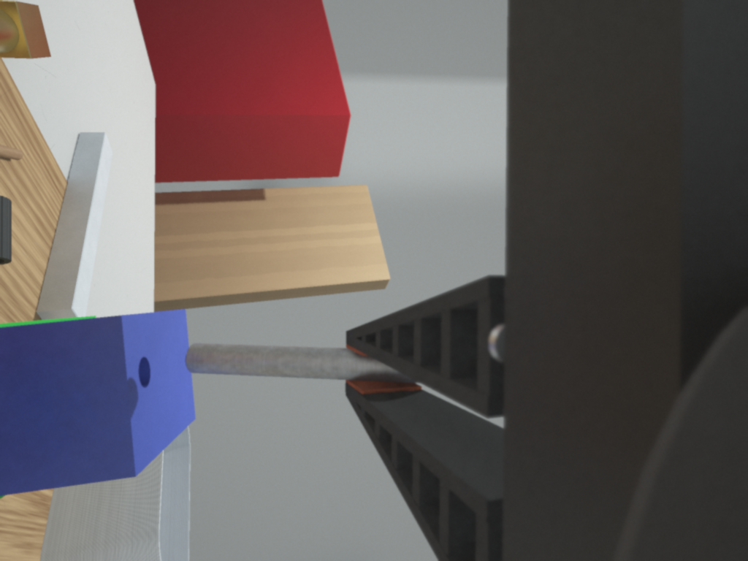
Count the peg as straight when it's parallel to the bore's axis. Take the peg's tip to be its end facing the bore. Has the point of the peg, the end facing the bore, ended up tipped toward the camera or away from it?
Away from it

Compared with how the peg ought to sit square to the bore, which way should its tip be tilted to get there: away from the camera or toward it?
Toward it

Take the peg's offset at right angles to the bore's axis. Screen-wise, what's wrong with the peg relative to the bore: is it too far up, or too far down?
It's too far up on the screen.

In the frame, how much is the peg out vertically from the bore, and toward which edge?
2.7 mm, toward the top edge

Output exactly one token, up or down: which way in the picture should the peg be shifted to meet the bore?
down

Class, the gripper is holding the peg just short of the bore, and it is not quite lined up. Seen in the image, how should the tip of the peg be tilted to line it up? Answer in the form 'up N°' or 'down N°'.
down 8°

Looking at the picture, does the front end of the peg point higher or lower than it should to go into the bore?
higher
